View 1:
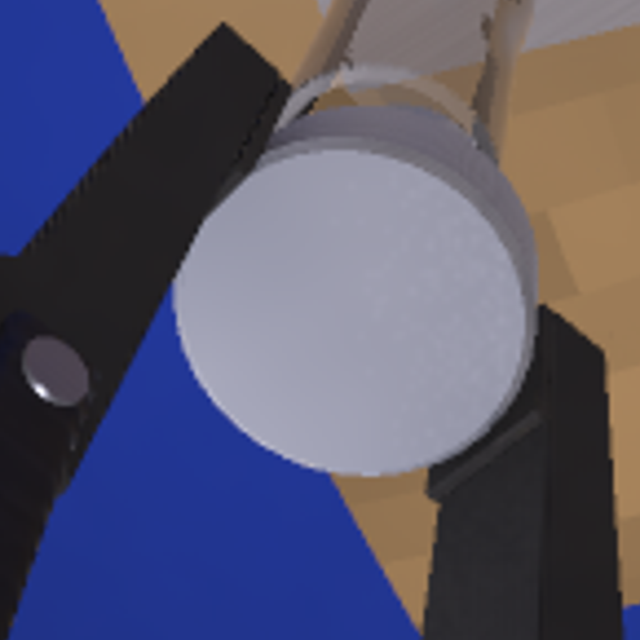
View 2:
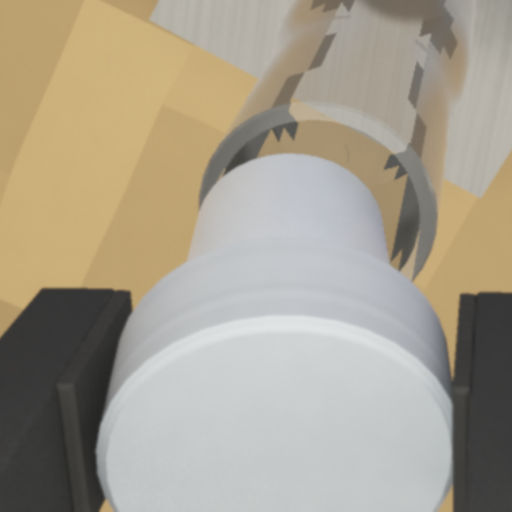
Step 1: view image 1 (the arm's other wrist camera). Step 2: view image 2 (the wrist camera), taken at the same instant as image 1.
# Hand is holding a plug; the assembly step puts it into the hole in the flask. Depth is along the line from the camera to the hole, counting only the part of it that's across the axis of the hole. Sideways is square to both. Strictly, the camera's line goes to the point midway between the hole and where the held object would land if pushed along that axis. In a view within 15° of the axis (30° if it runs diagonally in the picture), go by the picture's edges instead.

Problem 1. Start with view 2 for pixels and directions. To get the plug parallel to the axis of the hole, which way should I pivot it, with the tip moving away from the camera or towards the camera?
away
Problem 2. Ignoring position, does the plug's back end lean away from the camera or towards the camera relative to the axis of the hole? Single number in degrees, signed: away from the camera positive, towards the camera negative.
+5.6
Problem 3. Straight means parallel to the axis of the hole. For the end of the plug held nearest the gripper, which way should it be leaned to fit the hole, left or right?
left
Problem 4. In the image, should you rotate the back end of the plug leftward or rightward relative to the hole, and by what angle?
Leftward, 10.3°
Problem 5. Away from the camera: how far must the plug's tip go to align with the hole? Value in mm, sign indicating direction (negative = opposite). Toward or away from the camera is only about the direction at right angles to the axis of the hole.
-2.3
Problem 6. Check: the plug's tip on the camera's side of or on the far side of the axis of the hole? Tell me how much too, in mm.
far side, 2.3 mm
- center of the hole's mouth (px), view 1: x=378, y=176
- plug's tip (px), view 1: x=401, y=194
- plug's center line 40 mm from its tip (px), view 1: x=349, y=318
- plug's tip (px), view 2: x=290, y=233
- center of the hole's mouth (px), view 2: x=318, y=215
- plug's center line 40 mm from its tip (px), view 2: x=282, y=466
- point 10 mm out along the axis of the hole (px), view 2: x=305, y=250
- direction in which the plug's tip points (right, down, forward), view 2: [-0.13, -0.48, 0.87]
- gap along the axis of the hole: 2.4 mm
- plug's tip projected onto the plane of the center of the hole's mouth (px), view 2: x=294, y=224
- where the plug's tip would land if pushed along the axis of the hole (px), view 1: x=404, y=185
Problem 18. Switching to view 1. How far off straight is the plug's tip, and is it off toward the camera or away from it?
11.4°, away from the camera
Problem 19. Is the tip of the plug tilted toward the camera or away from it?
away
